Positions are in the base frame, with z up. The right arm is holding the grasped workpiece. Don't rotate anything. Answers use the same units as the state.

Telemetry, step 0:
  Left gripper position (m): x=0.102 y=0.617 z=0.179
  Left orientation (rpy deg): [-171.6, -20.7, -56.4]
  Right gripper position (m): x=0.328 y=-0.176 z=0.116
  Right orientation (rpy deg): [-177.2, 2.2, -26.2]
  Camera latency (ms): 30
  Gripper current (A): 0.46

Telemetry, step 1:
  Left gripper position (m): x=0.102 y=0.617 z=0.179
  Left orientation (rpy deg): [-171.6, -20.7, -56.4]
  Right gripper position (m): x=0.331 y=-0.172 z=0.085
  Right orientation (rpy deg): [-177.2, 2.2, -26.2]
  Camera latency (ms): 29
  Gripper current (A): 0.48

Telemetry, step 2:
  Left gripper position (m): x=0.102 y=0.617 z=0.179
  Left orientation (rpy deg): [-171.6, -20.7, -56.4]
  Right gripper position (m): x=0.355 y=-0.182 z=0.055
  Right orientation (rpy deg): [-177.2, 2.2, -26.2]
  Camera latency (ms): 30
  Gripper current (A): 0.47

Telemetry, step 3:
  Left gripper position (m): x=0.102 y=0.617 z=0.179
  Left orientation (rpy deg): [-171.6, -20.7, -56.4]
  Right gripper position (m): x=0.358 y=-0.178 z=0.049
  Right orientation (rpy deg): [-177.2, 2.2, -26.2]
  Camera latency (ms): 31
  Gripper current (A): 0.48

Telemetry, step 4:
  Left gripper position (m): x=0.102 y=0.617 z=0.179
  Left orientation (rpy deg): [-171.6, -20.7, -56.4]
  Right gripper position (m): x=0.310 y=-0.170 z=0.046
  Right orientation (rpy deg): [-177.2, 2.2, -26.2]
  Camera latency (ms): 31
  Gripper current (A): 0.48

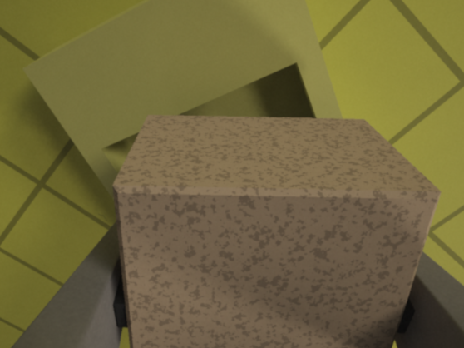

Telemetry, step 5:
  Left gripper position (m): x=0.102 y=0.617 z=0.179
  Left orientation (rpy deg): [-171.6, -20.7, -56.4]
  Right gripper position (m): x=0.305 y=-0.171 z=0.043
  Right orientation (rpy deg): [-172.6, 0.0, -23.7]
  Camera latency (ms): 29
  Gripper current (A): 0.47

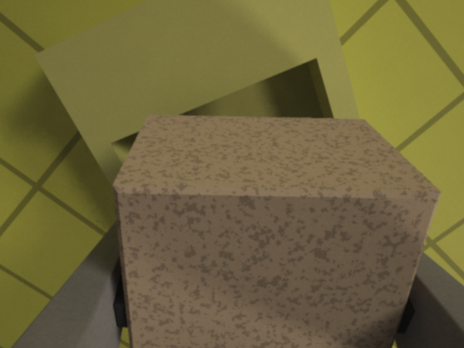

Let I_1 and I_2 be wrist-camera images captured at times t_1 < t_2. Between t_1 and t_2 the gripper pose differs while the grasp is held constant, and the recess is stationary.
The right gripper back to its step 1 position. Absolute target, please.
x=0.331 y=-0.172 z=0.085
